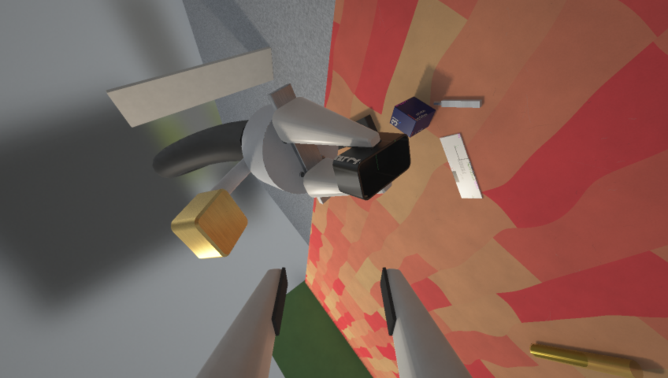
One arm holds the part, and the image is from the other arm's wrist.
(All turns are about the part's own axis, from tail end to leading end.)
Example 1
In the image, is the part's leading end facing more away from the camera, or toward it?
toward
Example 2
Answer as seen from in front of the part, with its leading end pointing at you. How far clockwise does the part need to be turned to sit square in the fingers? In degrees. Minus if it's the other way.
-8
